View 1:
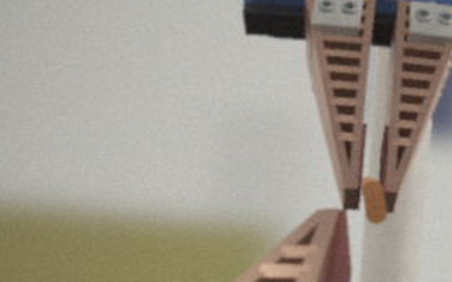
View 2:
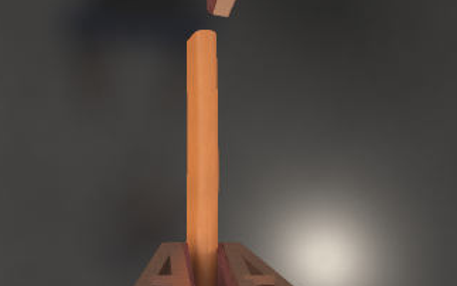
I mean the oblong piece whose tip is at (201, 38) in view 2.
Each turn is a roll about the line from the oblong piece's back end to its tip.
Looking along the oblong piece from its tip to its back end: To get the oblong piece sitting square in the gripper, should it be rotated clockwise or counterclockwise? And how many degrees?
clockwise, 14°
